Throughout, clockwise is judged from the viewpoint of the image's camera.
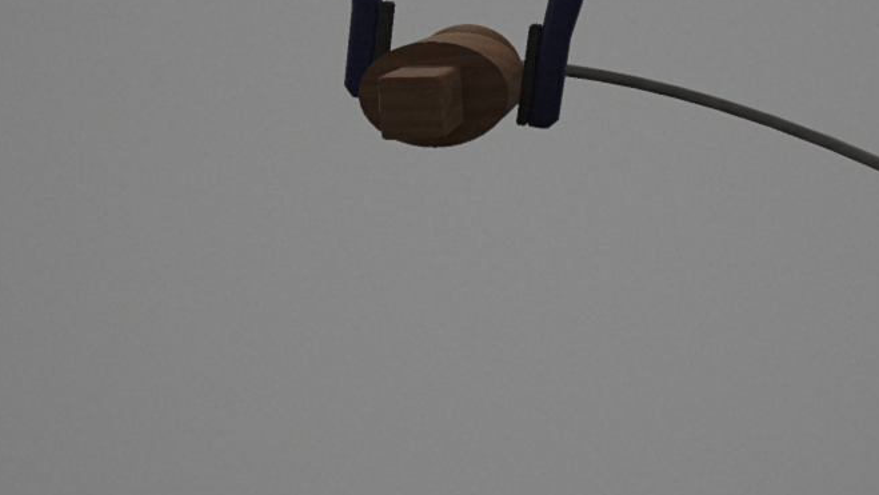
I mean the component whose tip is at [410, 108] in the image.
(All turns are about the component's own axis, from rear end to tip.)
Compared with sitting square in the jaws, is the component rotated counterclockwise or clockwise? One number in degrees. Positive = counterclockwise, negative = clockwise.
10
